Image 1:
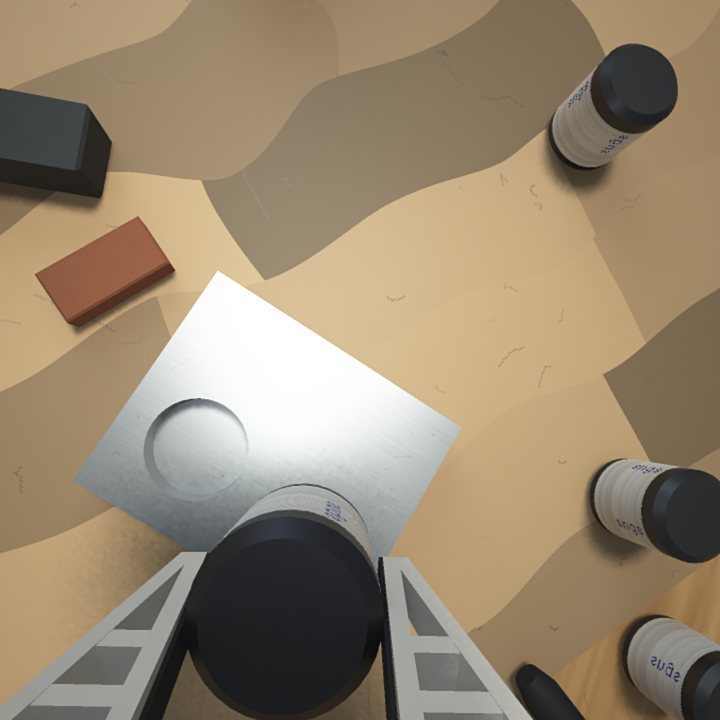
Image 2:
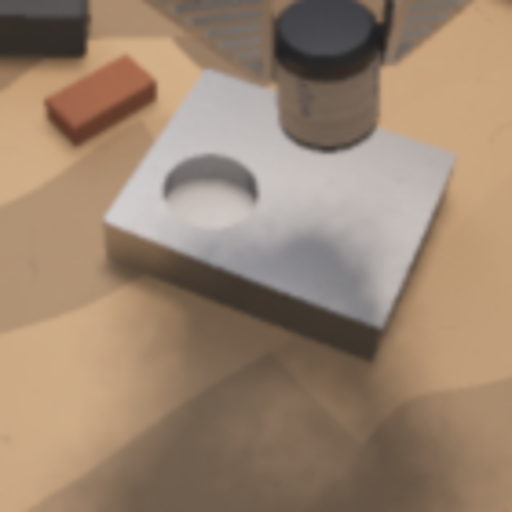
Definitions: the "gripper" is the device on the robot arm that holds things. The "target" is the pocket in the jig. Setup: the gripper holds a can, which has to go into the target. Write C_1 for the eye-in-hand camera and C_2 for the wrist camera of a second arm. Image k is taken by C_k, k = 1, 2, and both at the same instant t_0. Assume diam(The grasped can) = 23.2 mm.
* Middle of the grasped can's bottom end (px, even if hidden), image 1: [303, 550]
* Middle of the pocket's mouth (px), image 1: [196, 449]
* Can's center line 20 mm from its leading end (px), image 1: [292, 591]
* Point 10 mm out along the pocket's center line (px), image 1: [189, 452]
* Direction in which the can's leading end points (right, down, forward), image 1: [-0.03, 0.09, 1.00]
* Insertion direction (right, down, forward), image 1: [-0.14, 0.08, 0.99]
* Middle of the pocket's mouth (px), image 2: [210, 190]
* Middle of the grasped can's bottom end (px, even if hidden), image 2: [328, 120]
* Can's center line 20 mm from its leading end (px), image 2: [326, 58]
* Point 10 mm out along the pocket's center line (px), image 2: [211, 165]
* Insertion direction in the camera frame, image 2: [-0.04, 0.74, 0.67]
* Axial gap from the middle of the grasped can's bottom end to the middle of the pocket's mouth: 40 mm
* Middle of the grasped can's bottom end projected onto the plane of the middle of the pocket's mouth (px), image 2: [314, 225]
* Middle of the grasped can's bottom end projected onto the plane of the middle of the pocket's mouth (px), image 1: [297, 505]
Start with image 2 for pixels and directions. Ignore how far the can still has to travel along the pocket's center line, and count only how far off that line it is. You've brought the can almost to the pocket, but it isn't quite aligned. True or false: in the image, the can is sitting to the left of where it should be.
False
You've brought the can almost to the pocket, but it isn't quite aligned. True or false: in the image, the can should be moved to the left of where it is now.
True
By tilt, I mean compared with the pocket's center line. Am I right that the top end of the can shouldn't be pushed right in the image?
No
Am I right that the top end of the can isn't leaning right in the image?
Yes
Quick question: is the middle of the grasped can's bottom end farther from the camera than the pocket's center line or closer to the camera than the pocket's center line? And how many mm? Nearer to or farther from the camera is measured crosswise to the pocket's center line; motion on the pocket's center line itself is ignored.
9 mm closer
